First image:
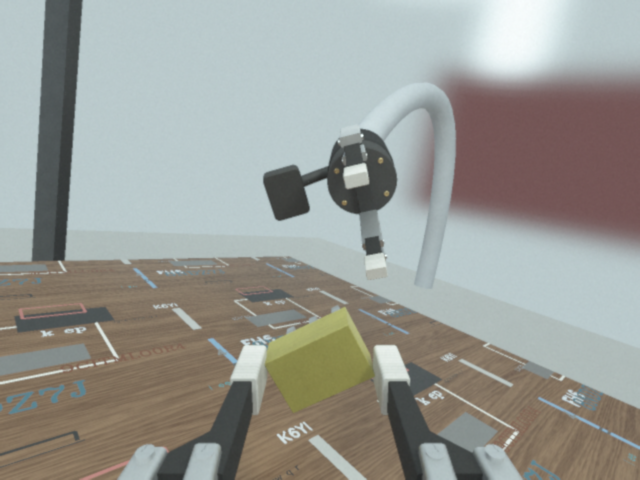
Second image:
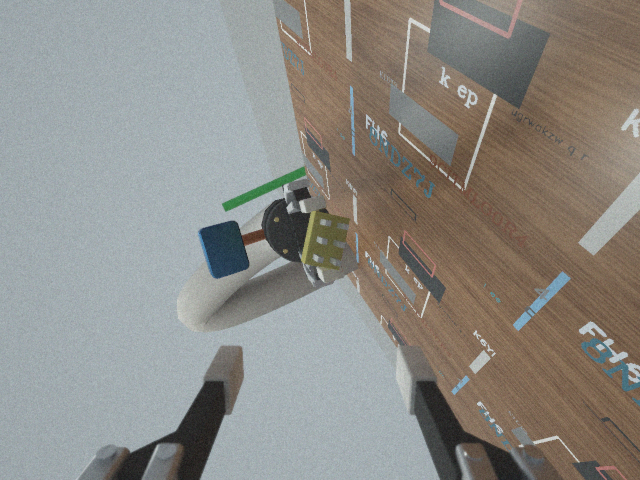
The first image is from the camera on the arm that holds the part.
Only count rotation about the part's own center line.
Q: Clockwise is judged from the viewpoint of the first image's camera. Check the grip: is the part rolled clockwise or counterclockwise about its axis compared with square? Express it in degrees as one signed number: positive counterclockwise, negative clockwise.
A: +27
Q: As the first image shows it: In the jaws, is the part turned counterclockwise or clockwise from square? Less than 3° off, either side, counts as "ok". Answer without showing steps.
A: Counterclockwise
